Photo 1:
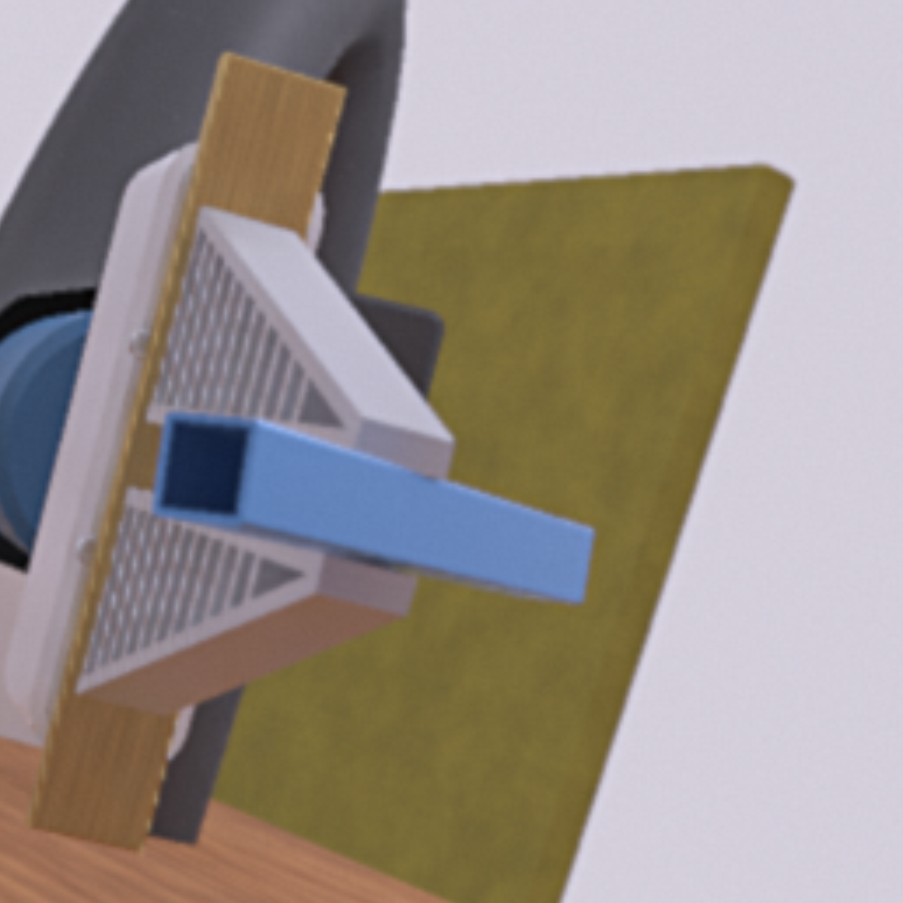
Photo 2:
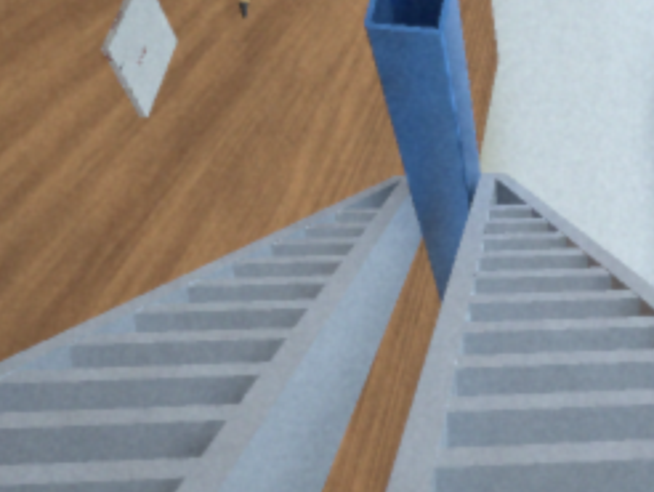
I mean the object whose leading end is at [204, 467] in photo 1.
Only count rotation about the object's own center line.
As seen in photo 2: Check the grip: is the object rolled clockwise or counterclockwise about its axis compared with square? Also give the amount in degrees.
clockwise, 7°

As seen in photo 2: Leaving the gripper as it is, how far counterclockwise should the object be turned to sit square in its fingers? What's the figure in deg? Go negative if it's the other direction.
7

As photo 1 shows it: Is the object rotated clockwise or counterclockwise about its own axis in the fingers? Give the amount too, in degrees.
counterclockwise, 7°
